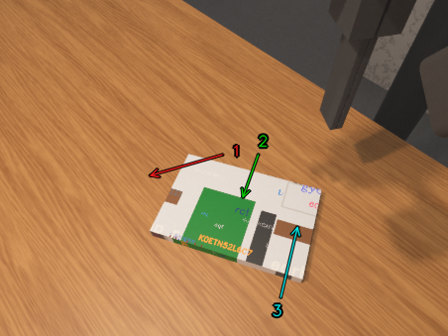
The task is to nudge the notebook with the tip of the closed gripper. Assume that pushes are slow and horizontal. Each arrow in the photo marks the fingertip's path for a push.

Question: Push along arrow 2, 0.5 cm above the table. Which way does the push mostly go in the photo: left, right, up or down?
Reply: down

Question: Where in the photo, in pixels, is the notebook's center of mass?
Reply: (239, 212)

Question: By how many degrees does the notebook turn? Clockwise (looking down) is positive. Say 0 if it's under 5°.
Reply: 0
